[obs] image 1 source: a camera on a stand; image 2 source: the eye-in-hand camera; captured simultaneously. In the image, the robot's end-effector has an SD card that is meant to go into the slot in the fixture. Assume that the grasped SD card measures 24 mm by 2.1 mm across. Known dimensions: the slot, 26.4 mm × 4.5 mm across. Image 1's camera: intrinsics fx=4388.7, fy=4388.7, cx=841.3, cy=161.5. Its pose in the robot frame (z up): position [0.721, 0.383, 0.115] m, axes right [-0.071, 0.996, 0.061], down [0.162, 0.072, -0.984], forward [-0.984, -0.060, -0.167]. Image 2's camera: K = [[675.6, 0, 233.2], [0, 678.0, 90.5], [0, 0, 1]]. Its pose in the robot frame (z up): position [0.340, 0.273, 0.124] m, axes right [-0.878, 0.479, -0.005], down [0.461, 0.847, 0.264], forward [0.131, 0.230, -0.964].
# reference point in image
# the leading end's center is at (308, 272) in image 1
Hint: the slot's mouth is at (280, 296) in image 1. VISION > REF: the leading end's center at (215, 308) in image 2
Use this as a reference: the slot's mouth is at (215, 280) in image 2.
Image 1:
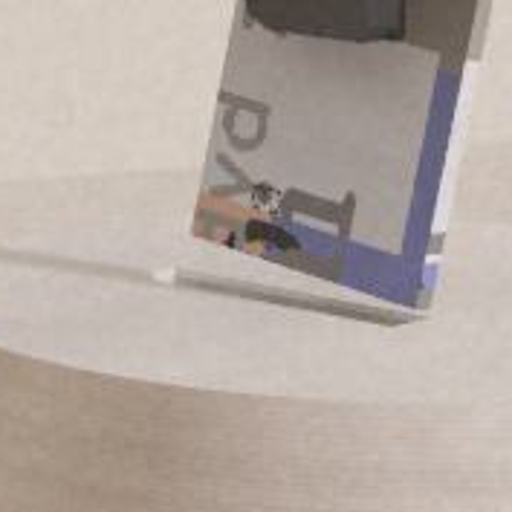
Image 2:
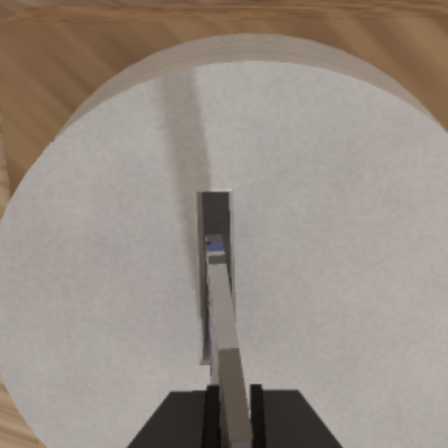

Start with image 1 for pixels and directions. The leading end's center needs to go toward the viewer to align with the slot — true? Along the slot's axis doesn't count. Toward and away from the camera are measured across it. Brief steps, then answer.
Image 1: leading end at (308, 272), slot at (280, 296)
Image 2: leading end at (215, 308), slot at (215, 280)
Let g be the gap along the axis, d the offset away from image 1's camera, and s the offset to the right in image 1
s ≈ 2.2 mm
In image 1 it looks 2.1 mm out along the axis: 0.98 g + 0.2 d = 2.1
In image 2 it looks 0.3 mm across the axis (right is positive): 0.74 d + 0.68 s = 0.3
Solving: g = 2.5 mm, d = -1.6 mm
Answer: No

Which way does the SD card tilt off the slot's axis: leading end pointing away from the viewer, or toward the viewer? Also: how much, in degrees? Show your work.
Leading end at (308, 272)
10 mm back along its center line: (331, 155)
If it were straight, that would be at (313, 153)
The difference has a component of 0.3 px away from the viewer
At about 2.08 px/mm, that's 0.3 / 2.08 = 0.1 mm
Its back end leans asin(0.1 / 10) = 1° that way, so its leading end points toward the viewer
Answer: 1° toward
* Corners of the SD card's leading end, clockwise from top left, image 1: (189, 235), (205, 235), (430, 309), (414, 310)
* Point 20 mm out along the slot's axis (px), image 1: (289, 59)
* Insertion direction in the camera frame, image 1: [-0.06, 0.98, 0.17]
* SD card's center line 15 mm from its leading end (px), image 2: (225, 393)
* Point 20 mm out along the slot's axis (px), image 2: (209, 377)
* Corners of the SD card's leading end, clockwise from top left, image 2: (205, 234), (221, 233), (224, 375), (210, 377)
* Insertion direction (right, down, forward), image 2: [0.01, -0.26, 0.96]
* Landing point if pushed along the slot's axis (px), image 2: (216, 298)
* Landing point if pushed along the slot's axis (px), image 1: (307, 301)

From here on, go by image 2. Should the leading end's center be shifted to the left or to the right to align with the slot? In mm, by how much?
0.3 mm left

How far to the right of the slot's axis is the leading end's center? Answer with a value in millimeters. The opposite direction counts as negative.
0.3
